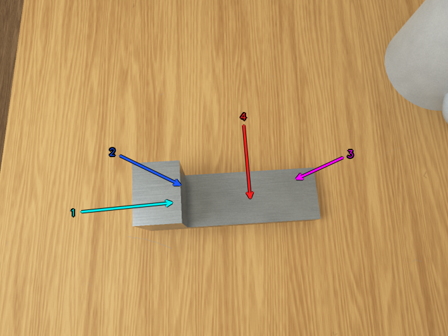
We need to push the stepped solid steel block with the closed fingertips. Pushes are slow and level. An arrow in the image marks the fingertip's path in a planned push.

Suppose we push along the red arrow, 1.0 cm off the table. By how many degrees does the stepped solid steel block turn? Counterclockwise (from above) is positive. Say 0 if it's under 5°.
-26
